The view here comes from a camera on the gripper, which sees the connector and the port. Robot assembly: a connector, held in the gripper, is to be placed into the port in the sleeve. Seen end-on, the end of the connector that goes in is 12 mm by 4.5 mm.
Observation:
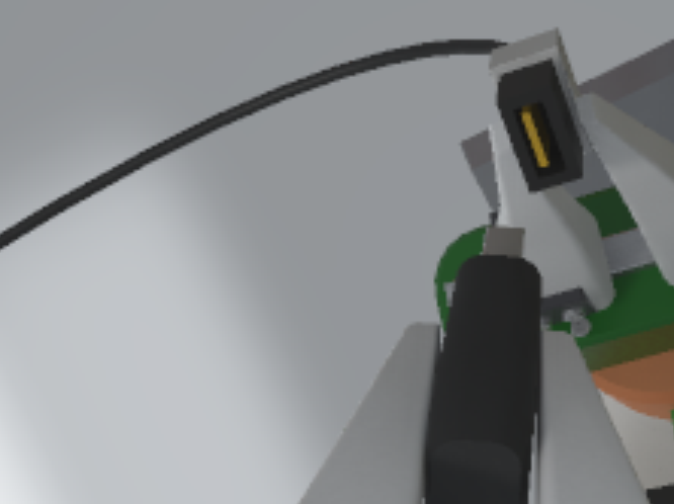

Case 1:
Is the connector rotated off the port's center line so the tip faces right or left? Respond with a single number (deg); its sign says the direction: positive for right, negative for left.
0.6
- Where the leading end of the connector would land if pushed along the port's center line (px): [518, 114]
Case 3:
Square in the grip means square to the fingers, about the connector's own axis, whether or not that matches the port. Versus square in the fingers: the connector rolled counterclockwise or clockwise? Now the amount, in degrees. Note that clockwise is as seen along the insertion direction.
Clockwise, 0.1 deg
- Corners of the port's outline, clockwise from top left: [512, 110], [542, 100], [567, 170], [538, 179]
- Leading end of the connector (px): [502, 272]
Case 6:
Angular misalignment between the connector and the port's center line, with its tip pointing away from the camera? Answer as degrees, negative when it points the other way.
2.1
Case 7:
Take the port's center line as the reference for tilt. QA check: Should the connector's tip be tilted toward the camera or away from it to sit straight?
The tip should be tilted 2.1° toward the camera.
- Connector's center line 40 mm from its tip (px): [477, 472]
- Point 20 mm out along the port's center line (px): [537, 192]
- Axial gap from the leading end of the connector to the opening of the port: 52.4 mm
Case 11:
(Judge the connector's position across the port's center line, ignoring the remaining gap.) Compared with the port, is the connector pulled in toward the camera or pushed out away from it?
Pulled in
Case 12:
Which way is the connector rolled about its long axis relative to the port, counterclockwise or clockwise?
Clockwise
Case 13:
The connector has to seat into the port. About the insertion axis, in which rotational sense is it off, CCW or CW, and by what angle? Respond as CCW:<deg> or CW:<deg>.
CW:22.8
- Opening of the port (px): [540, 140]
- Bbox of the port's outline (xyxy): [512, 100, 567, 179]
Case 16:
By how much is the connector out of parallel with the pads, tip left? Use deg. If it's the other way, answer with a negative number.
-2.1
